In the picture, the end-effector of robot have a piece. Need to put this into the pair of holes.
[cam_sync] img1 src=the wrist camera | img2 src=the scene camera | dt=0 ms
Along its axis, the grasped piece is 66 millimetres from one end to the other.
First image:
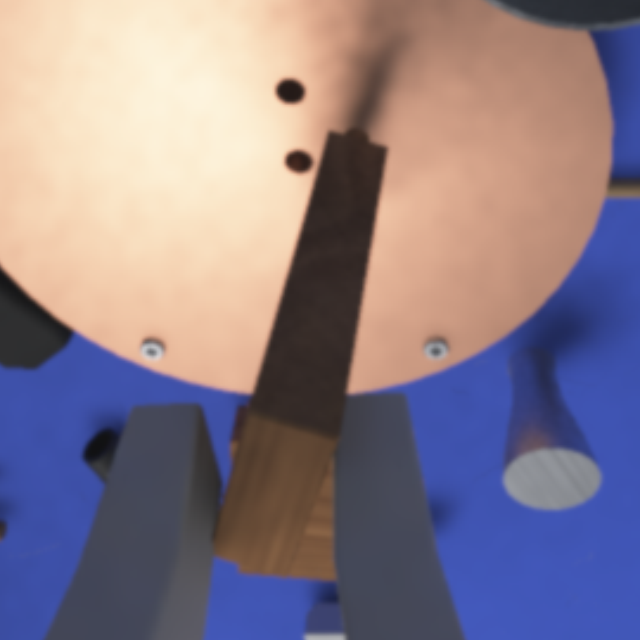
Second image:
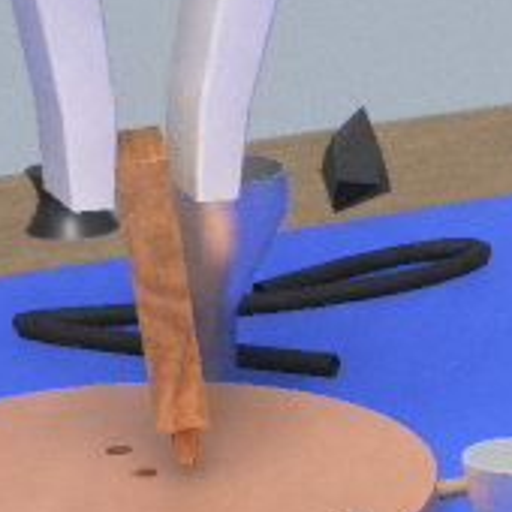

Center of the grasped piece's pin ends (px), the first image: [346, 171]
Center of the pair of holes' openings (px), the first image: [294, 127]
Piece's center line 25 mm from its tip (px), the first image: [324, 263]
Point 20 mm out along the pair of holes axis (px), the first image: [282, 193]
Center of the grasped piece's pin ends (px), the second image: [185, 445]
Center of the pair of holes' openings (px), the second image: [131, 461]
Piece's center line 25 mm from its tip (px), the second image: [168, 335]
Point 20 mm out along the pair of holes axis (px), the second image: [125, 373]
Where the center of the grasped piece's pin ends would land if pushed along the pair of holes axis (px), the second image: [187, 463]
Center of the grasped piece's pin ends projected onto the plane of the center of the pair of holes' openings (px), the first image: [347, 158]
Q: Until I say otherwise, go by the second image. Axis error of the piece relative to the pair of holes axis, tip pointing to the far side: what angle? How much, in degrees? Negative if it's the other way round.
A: 1.2
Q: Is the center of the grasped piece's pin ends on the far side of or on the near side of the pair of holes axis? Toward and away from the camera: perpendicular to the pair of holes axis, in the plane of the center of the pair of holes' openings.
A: Near side
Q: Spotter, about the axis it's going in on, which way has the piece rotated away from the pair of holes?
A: Clockwise
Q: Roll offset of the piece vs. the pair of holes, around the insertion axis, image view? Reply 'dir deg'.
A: cw 17.7
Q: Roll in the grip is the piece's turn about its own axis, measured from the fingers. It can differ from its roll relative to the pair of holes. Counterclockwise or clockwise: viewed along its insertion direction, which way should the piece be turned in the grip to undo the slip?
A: It should be turned counterclockwise in the grip.
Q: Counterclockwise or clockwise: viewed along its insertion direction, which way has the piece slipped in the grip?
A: It has slipped clockwise in the grip.
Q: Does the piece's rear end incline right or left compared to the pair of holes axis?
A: Left
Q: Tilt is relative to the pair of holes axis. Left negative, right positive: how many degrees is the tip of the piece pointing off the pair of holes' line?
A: 5.1°
